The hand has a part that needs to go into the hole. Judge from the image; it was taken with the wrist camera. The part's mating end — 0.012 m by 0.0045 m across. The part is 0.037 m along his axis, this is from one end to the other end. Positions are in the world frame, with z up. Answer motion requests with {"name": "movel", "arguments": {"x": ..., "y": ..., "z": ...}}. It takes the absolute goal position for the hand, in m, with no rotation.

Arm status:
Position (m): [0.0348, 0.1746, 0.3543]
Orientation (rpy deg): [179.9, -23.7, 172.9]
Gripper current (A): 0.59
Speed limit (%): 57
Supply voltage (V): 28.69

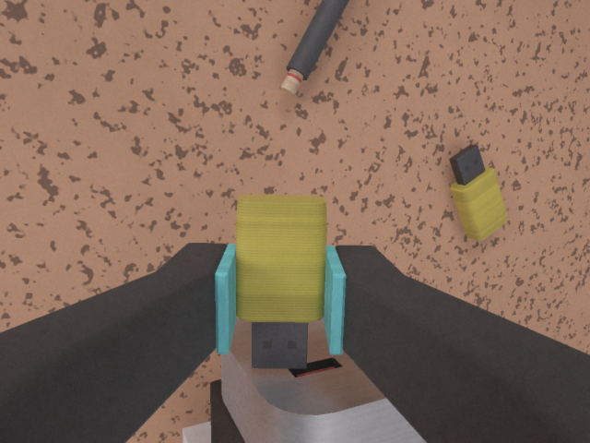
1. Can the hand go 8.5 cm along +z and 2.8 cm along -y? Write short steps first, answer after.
Now at [0.0348, 0.1746, 0.3543]
Move by [0.0000, -0.0280, 0.0850]
x: 0.0348 + 0.0000 = 0.0348
y: 0.1746 - 0.0280 = 0.1466
z: 0.3543 + 0.0850 = 0.4393
Final answer: {"name": "movel", "arguments": {"x": 0.0348, "y": 0.1466, "z": 0.4393}}
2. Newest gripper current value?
0.59 A
